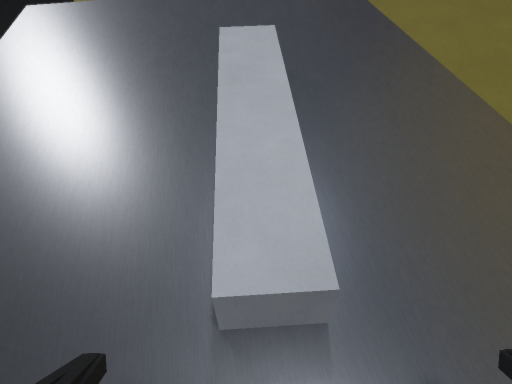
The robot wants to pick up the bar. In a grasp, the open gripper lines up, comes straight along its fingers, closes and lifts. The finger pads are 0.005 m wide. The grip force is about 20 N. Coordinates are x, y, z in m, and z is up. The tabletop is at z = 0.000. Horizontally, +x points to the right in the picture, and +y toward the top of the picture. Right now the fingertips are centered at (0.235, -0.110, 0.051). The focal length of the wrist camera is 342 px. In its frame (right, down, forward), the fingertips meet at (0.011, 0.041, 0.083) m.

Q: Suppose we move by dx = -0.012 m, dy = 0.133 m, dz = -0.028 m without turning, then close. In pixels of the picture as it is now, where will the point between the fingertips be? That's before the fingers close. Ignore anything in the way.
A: (254, 126)

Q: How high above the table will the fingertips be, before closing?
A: 0.023 m

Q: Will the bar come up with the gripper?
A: Yes.

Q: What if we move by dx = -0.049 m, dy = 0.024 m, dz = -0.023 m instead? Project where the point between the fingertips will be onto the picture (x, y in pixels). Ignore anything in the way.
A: (144, 308)

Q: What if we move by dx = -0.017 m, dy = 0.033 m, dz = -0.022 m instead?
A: (240, 282)
